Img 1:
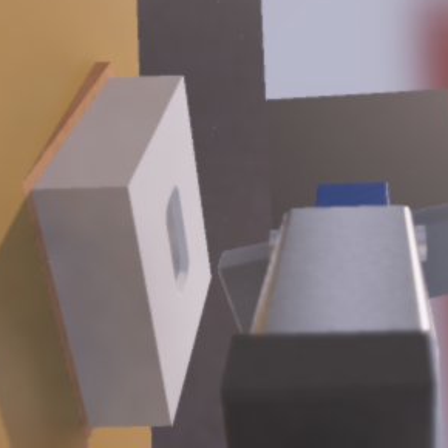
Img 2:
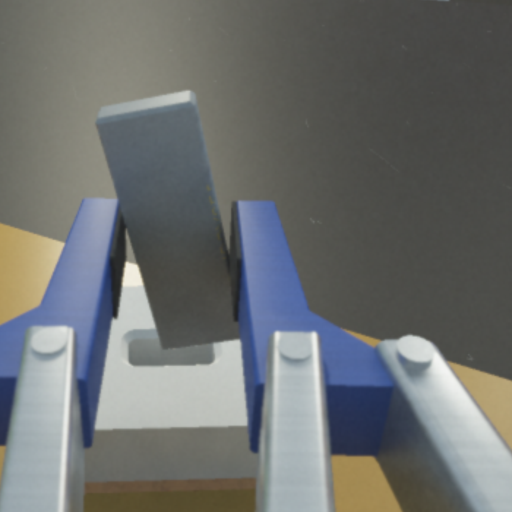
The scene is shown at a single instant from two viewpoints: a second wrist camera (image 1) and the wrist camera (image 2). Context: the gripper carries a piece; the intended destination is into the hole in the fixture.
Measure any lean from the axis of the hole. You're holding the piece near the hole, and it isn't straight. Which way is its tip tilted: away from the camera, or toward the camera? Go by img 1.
away
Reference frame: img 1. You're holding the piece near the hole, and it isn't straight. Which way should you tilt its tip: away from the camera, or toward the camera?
toward
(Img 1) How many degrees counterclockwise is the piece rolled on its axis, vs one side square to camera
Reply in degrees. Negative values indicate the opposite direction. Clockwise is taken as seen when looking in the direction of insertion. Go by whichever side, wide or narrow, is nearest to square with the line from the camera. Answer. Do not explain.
34
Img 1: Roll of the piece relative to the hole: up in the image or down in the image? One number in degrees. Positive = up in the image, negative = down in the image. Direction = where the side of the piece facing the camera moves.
4
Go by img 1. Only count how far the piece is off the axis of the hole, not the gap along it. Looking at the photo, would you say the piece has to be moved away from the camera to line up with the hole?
Yes
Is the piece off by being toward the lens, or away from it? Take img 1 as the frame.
Toward the lens, 4 mm.
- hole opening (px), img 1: (178, 241)
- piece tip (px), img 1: (230, 294)
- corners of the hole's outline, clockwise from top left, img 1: (176, 189), (188, 265), (179, 293), (167, 213)
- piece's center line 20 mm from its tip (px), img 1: (329, 274)
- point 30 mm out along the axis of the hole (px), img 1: (325, 237)
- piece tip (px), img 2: (202, 336)
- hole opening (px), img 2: (171, 346)
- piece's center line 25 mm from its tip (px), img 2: (177, 236)
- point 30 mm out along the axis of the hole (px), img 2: (171, 235)
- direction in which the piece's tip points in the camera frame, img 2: [0.21, 0.85, 0.48]
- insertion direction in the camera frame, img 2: [0.00, 0.87, 0.50]
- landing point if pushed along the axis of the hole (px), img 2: (201, 377)
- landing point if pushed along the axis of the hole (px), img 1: (171, 296)
